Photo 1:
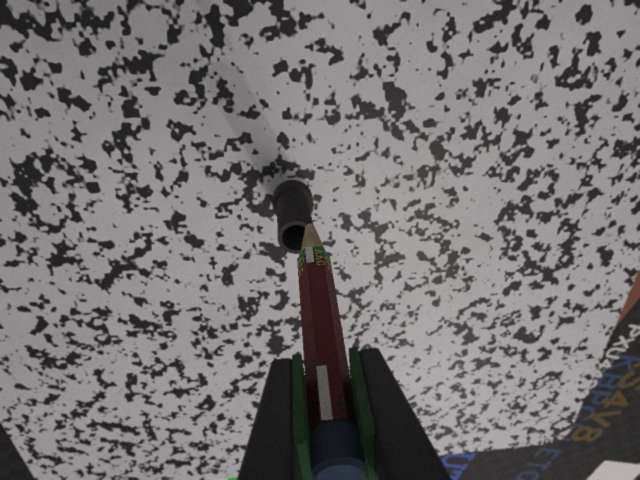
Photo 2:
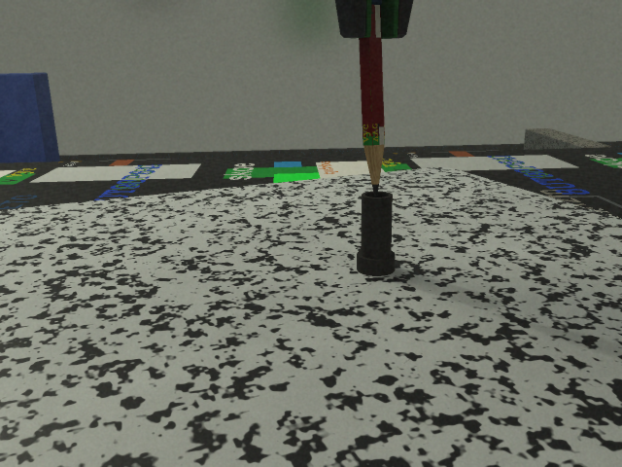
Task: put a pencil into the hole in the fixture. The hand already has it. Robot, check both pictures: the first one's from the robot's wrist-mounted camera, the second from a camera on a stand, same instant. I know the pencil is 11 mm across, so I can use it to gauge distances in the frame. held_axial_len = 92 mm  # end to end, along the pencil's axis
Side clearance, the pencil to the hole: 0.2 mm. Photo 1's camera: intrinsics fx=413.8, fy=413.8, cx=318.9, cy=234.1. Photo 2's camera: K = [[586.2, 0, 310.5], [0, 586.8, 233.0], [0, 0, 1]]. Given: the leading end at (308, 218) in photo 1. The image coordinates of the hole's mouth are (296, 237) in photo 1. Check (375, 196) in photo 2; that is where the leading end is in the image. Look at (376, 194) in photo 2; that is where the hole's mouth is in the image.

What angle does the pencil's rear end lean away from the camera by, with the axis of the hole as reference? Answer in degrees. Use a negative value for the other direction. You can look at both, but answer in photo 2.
7

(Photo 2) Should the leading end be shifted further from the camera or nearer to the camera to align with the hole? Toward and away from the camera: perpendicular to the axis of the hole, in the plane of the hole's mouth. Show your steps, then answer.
Photo 2: leading end at (375, 196), hole at (376, 194)
Photo 1: leading end at (308, 218), hole at (296, 237)
Let g be the gap along the axis, d the offset away from photo 2's camera, and s the offset to the right in photo 2
s ≈ -0.4 mm
In photo 2 it looks -1.0 mm out along the axis: 0.97 g + 0.23 d = -1.0
In photo 1 it looks -6.9 mm out along the axis: 0.49 g + 0.76 d - 0.43 s = -6.9
Solving: g = 1.4 mm, d = -10.2 mm
Final answer: Further
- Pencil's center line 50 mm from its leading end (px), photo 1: (320, 318)
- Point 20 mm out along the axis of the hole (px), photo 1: (299, 265)
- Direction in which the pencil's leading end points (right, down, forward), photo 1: [-0.09, -0.59, 0.80]
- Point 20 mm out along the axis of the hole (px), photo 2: (377, 152)
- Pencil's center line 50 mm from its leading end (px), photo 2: (371, 84)
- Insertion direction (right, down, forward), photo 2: [0.02, 0.95, 0.30]
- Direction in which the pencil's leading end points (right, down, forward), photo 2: [0.05, 0.98, 0.17]
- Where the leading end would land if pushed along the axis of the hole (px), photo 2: (375, 199)
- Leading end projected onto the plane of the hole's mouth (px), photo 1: (308, 216)
